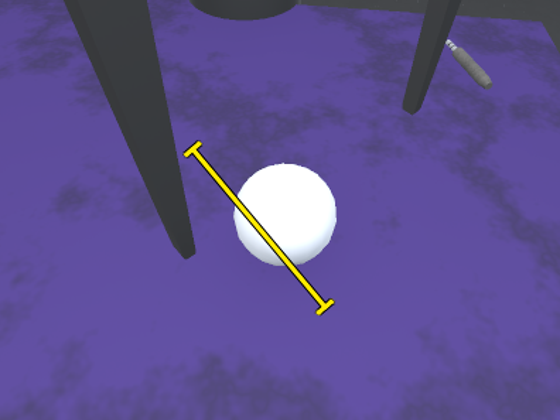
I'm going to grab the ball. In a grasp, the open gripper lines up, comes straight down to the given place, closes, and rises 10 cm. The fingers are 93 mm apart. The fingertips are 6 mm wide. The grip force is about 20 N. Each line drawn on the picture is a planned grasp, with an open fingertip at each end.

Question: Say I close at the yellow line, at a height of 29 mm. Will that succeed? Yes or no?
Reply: No
